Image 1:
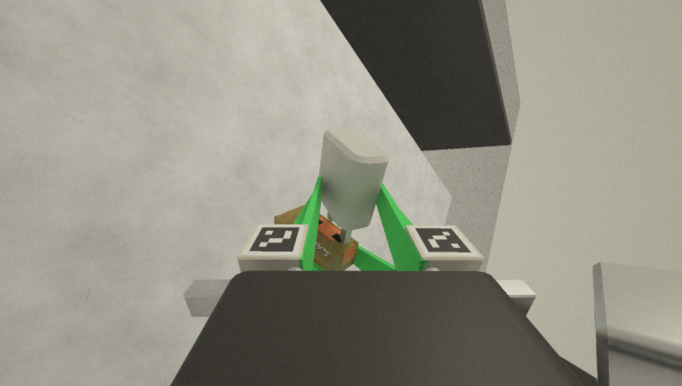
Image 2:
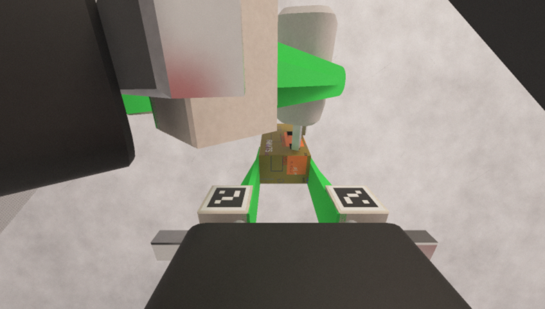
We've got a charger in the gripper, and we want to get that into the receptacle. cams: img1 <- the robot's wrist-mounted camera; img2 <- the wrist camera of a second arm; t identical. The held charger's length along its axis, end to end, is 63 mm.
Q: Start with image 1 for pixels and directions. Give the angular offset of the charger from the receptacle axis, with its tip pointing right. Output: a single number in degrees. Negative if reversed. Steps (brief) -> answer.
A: Tip at (337, 229)
50 mm back along its center line: (350, 162)
If it were straight, that would be at (346, 161)
The difference has a component of 4.1 px right
At about 1.76 px/mm, that's 4.1 / 1.76 = 2.3 mm
Its back end leans asin(2.3 / 50) = 3° that way, so its tip points left
Answer: -3

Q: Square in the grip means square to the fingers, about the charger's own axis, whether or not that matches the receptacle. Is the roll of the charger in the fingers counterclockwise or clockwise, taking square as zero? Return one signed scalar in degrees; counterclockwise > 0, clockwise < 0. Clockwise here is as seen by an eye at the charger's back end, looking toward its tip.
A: 24

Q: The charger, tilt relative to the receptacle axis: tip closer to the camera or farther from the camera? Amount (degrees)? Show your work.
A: If it were straight, the charger would be seen about 51° from end-on
It's seen about 49° from end-on
Its back end leans 51 - 49 = 2° closer to the camera, so its tip points farther from the camera
Answer: Farther, 2 deg

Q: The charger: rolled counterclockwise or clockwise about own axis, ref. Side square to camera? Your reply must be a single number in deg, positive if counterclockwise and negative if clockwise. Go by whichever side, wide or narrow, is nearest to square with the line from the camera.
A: 32

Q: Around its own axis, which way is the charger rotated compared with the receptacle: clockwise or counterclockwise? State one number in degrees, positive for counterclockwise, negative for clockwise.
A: -19
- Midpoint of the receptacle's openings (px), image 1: (327, 229)
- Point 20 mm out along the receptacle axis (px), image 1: (329, 204)
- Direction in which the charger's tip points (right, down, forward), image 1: [-0.16, 0.84, 0.52]
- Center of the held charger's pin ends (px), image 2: (299, 140)
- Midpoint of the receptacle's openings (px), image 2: (292, 139)
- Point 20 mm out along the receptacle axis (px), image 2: (294, 109)
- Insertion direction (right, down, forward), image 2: [0.00, 0.88, 0.47]
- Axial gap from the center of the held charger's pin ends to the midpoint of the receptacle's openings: 1.8 mm
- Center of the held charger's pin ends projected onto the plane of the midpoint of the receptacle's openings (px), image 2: (299, 142)
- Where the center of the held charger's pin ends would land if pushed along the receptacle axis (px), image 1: (337, 231)
